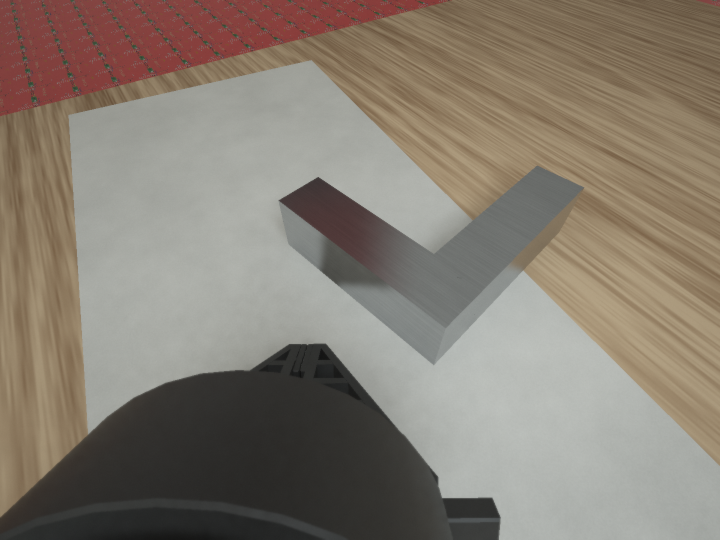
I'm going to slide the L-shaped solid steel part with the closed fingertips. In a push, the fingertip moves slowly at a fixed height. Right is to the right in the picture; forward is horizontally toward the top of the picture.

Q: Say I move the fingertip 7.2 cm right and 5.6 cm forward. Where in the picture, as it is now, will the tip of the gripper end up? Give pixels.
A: (462, 254)

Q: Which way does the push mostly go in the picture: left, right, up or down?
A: right

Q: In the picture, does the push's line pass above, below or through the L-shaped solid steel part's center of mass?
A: Below it

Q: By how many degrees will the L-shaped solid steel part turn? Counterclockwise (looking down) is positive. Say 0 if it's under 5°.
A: 21
